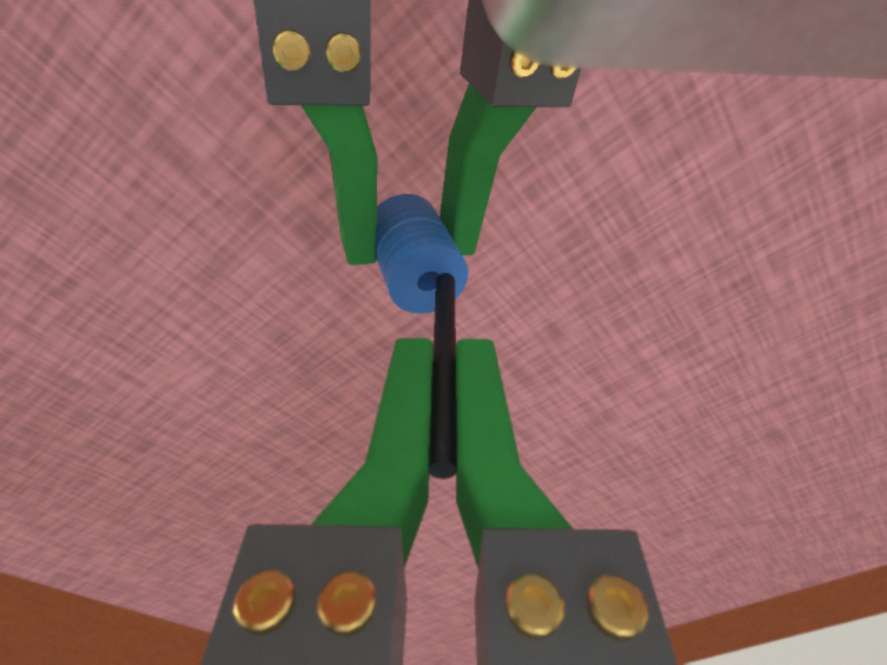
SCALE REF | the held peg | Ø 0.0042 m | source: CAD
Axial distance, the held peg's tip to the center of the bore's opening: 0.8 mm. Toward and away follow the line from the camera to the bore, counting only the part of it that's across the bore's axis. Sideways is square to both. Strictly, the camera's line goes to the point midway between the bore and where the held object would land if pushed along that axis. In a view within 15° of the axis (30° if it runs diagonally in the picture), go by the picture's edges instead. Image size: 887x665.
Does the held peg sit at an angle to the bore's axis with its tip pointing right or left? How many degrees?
right, 16°
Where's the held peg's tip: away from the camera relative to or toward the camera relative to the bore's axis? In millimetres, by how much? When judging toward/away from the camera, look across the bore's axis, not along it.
away, 1.3 mm
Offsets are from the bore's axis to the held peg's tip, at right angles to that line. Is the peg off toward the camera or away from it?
away
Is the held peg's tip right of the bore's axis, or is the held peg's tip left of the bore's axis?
right
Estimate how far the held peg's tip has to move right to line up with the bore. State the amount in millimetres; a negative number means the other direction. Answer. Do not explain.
-3.2
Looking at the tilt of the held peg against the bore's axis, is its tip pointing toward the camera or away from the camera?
away
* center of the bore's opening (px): (429, 281)
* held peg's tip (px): (445, 280)
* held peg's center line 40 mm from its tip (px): (443, 425)
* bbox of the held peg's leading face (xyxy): [435, 272, 455, 288]
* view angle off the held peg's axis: 34°
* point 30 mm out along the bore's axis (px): (477, 381)
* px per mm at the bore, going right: 4.6
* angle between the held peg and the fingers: 0°
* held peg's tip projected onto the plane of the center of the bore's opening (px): (444, 278)
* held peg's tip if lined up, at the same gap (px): (430, 283)
